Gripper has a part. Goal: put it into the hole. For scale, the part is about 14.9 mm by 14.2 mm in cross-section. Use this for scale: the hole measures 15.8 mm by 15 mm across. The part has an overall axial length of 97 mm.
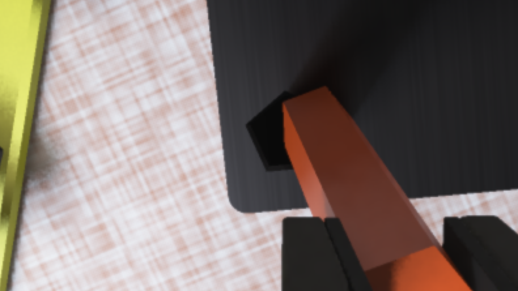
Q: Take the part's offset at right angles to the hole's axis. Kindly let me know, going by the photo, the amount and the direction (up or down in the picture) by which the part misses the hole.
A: Up, 3 mm

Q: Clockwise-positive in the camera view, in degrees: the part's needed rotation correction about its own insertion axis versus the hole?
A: -21°
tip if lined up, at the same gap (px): (289, 136)
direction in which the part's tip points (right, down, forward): [0.01, -0.17, 0.99]
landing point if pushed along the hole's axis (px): (314, 119)
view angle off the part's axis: 15°

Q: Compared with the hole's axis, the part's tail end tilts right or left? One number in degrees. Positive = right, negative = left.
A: +3

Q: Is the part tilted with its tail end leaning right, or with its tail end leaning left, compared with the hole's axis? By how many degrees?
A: right, 3°
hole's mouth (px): (289, 134)
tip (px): (315, 122)

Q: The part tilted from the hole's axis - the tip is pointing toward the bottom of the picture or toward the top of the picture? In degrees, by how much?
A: down, 1°

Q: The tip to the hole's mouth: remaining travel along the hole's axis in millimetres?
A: Can't tell exactly from nearly end-on: about 0 to 5 mm. A look from the side would help.
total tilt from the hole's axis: 3°
